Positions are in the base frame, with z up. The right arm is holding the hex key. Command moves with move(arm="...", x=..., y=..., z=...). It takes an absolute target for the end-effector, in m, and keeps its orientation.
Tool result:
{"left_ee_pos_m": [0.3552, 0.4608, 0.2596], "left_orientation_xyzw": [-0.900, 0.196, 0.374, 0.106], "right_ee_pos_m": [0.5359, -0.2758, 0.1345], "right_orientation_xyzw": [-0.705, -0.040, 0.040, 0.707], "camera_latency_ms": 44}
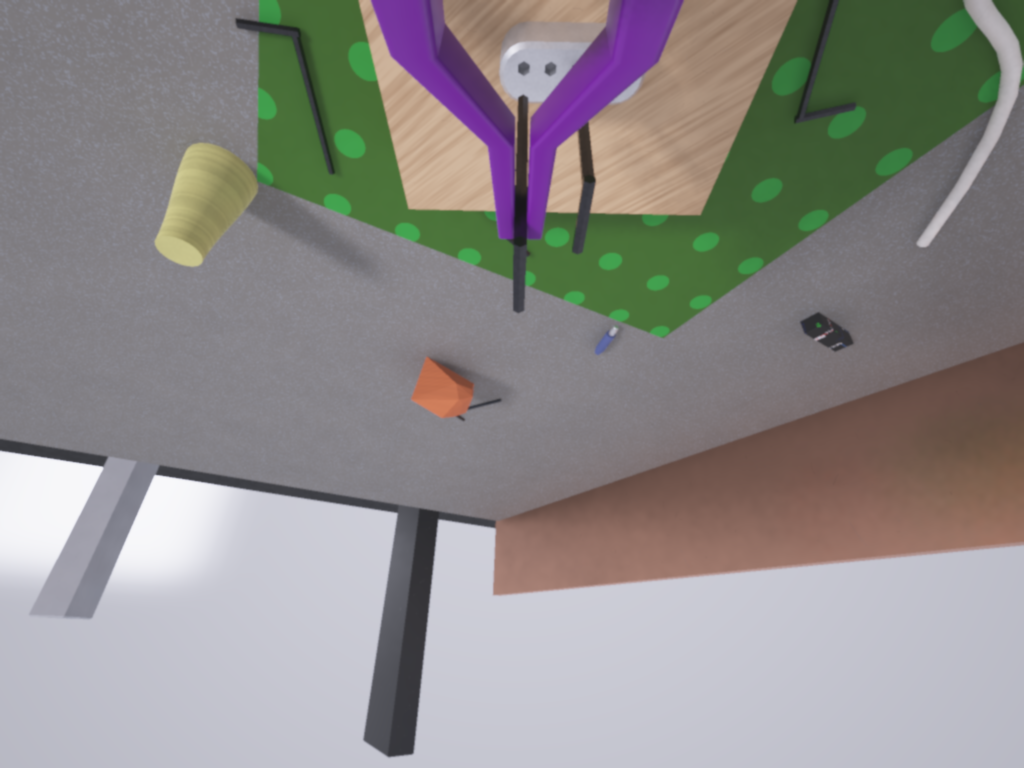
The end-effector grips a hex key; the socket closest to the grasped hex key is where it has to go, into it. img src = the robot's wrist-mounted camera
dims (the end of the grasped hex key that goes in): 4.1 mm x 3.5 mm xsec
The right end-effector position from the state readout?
[0.5359, -0.2758, 0.1345]

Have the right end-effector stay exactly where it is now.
move(arm="right", x=0.5359, y=-0.2758, z=0.1345)
